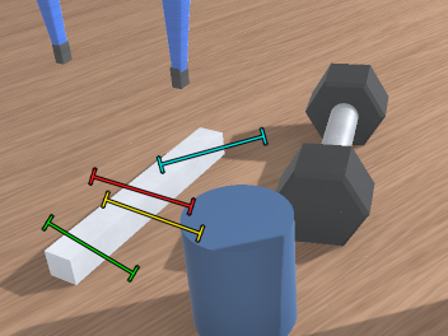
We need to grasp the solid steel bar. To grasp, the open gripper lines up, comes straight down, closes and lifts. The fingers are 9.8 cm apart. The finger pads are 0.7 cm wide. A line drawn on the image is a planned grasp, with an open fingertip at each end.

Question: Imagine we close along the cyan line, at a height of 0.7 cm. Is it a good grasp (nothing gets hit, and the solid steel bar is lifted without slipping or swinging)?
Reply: No.
